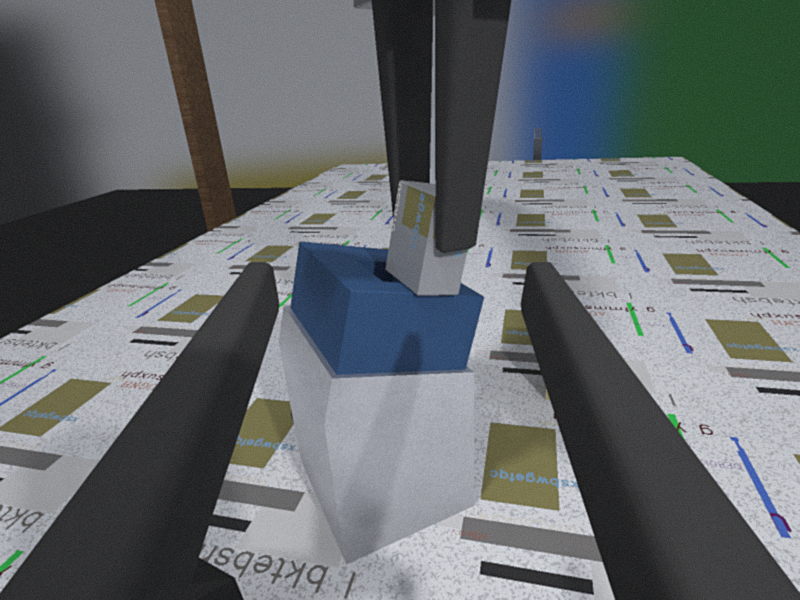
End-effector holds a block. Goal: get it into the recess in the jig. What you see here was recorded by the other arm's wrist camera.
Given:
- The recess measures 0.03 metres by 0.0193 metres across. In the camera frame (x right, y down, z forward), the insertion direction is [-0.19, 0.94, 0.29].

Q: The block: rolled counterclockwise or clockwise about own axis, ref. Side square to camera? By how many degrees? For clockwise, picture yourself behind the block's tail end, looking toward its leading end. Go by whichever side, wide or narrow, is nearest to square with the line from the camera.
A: 31° counterclockwise
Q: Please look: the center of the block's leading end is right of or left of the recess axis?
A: Right
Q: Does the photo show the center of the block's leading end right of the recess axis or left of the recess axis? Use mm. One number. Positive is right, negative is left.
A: 13.2
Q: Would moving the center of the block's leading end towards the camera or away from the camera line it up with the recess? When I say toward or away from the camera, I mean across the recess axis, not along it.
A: Away
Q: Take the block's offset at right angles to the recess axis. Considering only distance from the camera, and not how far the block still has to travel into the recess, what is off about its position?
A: It is too close to the camera
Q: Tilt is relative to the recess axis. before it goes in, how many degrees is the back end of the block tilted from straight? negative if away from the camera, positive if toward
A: +3°
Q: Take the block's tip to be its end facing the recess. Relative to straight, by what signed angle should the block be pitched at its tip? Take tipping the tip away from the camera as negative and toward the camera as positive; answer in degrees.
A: +3°
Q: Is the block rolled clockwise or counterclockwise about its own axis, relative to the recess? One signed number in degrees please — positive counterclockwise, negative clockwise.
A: 0
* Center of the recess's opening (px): [389, 271]
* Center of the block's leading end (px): [420, 282]
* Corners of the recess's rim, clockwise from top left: [355, 259], [394, 262], [426, 284], [383, 281]
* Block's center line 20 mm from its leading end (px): [429, 233]
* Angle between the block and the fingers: 10°
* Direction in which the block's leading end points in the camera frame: [-0.16, 0.93, 0.34]
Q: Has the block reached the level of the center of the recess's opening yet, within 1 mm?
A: Yes
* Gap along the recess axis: 0.9 mm
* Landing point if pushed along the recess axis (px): [419, 284]
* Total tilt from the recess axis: 3°
